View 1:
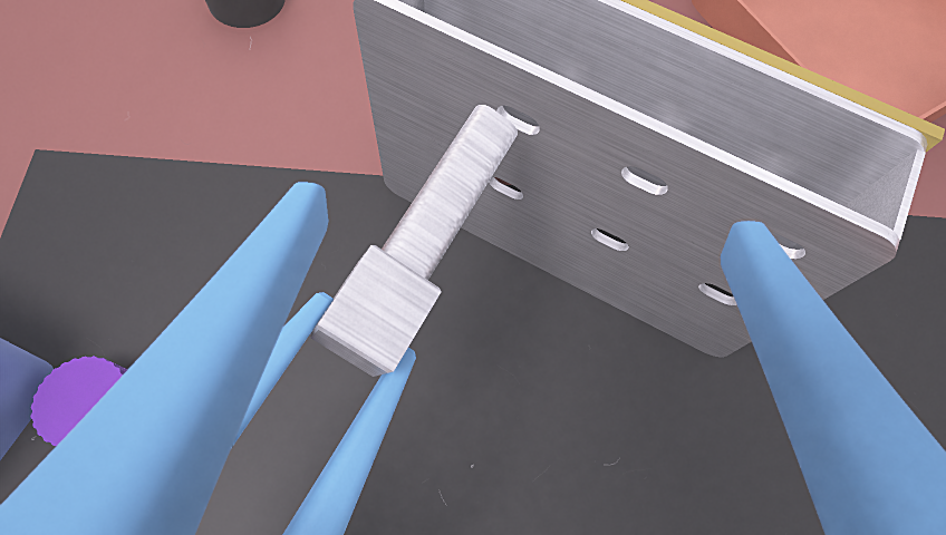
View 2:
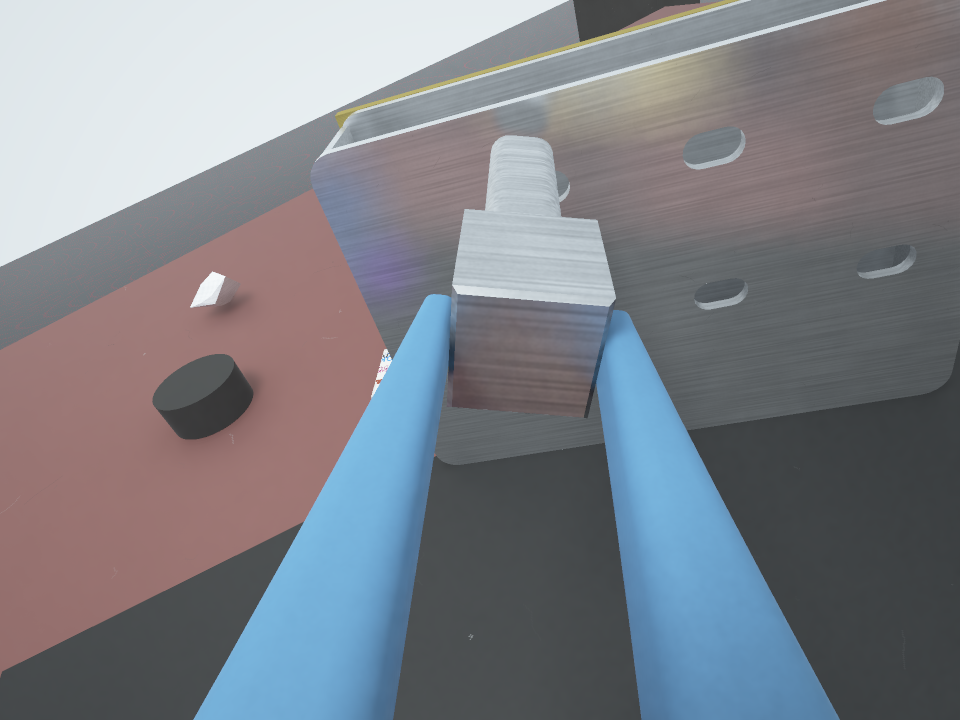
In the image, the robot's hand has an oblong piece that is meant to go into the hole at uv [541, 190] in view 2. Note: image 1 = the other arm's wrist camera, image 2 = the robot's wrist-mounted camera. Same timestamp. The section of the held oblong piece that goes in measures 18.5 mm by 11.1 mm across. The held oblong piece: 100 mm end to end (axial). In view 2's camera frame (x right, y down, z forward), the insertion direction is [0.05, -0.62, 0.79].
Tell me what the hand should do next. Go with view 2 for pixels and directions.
Twist the oblong piece 19.4° anticlockwise, as seen from its tail end. Shift the oblong piece 5.8 mm to the right and 19.0 mm away from the viewer. Then push it straight in.
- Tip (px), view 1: (496, 121)
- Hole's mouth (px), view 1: (518, 120)
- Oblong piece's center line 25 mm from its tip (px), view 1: (463, 172)
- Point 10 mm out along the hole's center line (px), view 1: (506, 138)
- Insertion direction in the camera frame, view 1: [0.47, -0.80, 0.36]
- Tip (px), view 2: (521, 155)
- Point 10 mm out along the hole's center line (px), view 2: (542, 202)
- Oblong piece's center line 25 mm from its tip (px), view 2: (522, 187)
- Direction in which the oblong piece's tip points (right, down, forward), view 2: [0.05, -0.61, 0.79]
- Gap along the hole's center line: 18.4 mm
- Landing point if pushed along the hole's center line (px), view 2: (521, 134)
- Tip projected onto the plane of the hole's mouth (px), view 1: (518, 86)
